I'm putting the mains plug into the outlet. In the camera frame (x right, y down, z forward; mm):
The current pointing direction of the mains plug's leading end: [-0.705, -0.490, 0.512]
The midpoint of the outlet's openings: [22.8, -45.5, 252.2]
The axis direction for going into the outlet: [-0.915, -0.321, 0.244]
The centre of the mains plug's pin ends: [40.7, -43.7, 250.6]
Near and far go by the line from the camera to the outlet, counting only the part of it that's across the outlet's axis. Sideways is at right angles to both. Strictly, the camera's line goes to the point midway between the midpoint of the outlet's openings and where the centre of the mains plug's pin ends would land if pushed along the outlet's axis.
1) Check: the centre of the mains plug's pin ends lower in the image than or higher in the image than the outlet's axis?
higher
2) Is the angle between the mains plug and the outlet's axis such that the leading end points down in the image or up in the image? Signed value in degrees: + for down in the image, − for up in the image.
-9
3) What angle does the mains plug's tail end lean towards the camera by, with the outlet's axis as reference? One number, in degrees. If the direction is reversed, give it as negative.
20
